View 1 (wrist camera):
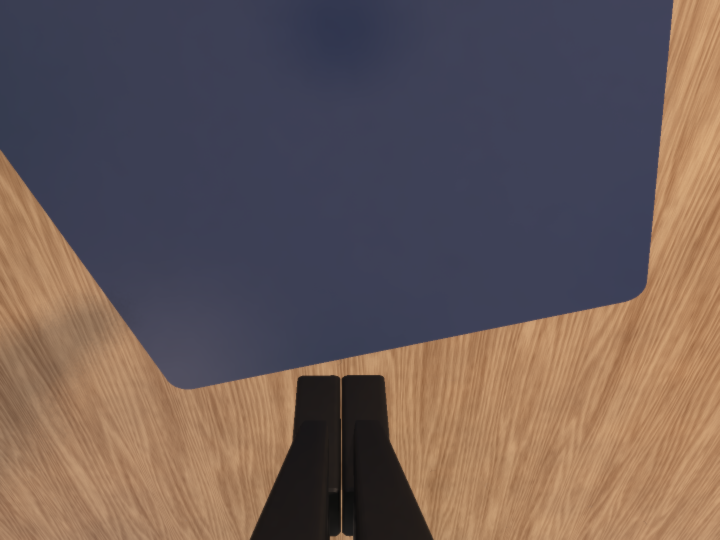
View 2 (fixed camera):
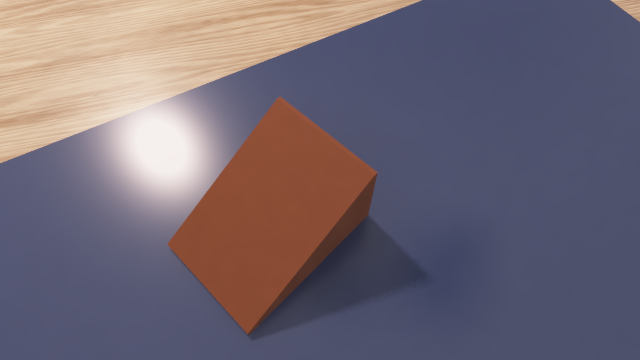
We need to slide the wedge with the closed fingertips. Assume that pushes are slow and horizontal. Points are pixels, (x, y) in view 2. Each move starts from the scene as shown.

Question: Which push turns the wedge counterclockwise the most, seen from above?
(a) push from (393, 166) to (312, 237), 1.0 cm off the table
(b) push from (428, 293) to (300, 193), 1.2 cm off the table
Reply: (b)
